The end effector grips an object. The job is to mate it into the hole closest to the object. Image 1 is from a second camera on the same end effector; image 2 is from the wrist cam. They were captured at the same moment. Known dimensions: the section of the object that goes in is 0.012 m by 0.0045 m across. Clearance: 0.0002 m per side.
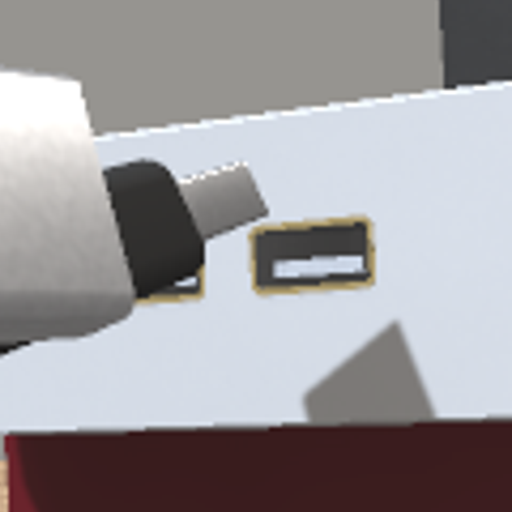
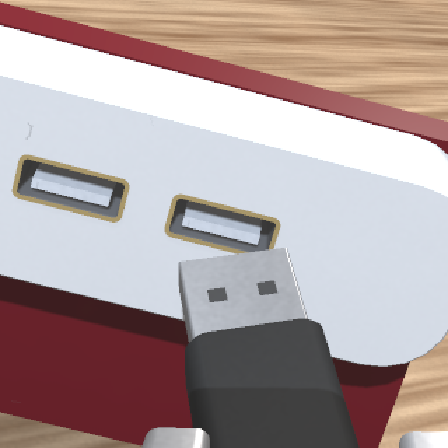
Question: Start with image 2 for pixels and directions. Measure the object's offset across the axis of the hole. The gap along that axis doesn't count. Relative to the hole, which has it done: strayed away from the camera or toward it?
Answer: toward
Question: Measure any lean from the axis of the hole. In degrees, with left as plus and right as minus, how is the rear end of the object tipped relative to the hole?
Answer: -15°
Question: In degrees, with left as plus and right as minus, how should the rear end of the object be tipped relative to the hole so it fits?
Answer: +15°
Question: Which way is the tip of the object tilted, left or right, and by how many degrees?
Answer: Left, 15 degrees
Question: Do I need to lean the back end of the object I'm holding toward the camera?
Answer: Yes.
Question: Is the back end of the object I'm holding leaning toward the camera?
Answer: No.
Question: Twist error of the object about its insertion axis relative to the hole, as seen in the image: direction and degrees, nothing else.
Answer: counterclockwise 15°
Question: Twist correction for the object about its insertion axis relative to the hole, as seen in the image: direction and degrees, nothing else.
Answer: clockwise 15°
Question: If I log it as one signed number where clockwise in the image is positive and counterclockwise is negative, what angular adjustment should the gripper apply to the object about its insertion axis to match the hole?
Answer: 15°
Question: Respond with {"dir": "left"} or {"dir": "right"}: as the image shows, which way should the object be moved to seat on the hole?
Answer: {"dir": "left"}
